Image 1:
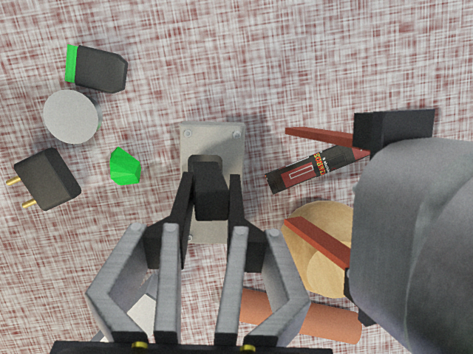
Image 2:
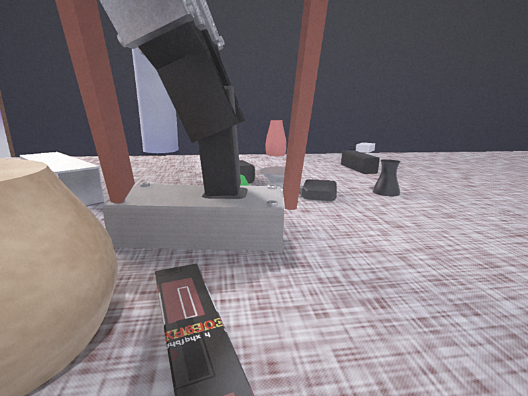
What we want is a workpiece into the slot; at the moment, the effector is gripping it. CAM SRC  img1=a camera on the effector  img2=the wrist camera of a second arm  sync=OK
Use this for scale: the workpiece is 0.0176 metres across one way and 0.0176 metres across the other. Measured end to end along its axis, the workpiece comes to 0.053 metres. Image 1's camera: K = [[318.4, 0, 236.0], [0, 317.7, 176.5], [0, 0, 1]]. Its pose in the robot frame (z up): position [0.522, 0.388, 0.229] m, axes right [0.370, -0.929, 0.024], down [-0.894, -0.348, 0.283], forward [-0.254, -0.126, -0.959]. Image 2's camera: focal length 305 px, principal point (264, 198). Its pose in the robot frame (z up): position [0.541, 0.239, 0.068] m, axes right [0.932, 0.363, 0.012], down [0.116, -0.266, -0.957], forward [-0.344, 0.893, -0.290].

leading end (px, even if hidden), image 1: (204, 173)
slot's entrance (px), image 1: (205, 171)
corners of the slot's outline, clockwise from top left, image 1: (187, 154), (222, 155), (222, 188), (187, 187)
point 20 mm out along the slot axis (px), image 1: (202, 180)
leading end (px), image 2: (223, 189)
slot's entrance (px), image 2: (225, 192)
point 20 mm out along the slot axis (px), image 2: (224, 156)
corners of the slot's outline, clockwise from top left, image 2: (208, 186), (248, 187), (245, 199), (200, 198)
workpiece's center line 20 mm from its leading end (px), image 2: (220, 154)
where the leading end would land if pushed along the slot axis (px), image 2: (223, 192)
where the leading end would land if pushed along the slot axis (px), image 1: (205, 173)

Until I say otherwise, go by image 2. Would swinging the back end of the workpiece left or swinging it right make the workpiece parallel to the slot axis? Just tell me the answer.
right

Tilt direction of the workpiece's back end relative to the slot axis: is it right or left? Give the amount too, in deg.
4° left

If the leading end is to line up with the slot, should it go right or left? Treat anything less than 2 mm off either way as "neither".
neither

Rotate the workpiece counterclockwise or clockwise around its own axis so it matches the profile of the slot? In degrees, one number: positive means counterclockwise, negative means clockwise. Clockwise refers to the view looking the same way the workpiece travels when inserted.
2

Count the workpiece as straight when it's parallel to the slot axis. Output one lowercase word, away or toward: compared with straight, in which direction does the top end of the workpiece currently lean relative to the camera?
toward

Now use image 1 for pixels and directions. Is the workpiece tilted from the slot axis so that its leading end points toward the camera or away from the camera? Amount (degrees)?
1° toward

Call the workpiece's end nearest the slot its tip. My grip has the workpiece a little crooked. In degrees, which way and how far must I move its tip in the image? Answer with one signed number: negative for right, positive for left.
-9°

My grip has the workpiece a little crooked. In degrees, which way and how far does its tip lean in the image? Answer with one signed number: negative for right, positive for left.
9°
